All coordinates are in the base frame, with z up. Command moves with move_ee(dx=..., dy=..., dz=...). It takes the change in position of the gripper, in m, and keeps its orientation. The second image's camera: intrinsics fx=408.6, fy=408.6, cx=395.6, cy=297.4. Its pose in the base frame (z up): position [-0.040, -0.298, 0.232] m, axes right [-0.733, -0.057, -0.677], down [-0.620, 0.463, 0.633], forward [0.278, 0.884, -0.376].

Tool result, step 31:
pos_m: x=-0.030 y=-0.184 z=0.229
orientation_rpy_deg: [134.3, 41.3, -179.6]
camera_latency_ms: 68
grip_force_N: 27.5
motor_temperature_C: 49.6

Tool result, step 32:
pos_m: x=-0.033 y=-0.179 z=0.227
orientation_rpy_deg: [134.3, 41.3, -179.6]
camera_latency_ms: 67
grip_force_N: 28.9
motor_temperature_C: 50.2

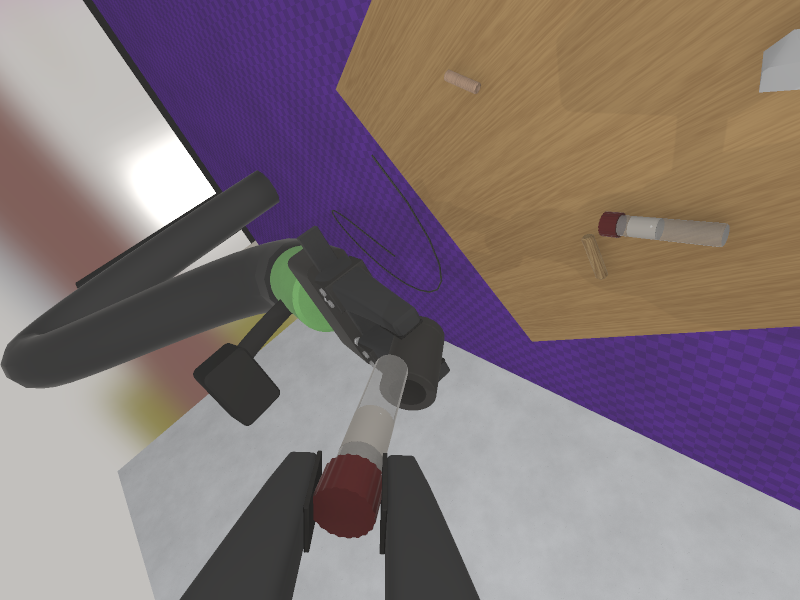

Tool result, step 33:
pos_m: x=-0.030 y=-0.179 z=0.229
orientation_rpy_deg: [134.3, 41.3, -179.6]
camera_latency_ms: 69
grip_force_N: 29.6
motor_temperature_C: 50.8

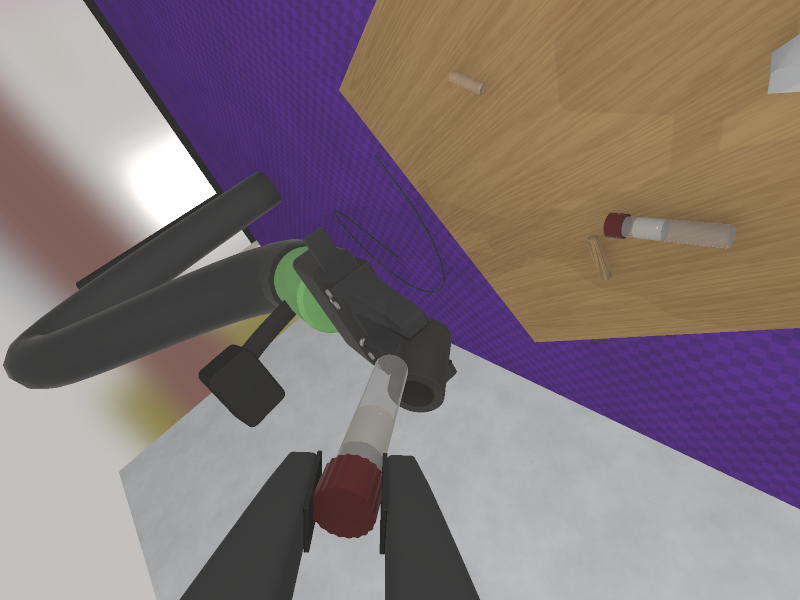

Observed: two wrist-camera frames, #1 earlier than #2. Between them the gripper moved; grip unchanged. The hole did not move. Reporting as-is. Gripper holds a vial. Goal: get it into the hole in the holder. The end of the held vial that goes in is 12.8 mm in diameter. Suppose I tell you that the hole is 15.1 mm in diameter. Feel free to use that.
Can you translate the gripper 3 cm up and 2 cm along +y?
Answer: move_ee(dx=0.000, dy=0.020, dz=0.030)
